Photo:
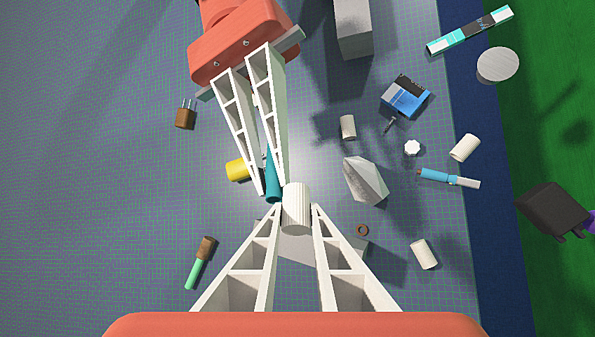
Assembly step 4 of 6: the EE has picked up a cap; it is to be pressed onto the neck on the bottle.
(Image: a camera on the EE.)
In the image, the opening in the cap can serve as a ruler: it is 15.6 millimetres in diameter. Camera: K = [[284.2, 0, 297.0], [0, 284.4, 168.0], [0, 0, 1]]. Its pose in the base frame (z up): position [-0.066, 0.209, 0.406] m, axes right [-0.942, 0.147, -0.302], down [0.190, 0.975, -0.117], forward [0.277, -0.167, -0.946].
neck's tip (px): (274, 200)
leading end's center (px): (296, 189)
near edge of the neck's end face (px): (274, 196)
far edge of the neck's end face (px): (274, 204)
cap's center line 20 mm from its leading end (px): (296, 214)
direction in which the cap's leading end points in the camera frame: [0.00, -0.82, 0.57]
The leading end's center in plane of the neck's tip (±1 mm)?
yes
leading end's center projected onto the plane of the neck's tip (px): (296, 189)
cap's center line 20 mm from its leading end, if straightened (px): (296, 214)
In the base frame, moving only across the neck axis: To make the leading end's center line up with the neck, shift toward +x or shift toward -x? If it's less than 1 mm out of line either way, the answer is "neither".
+x
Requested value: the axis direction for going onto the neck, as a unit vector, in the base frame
[0.00, -0.90, -0.44]
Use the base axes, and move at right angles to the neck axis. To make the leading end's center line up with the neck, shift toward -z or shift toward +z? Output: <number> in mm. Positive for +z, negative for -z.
-9.4
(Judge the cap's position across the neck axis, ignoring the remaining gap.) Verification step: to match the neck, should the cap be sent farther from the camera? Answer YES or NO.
YES
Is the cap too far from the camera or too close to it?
Too close to the camera, by 17.9 mm.
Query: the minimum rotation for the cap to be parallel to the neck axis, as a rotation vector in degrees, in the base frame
[0, 0, 0]
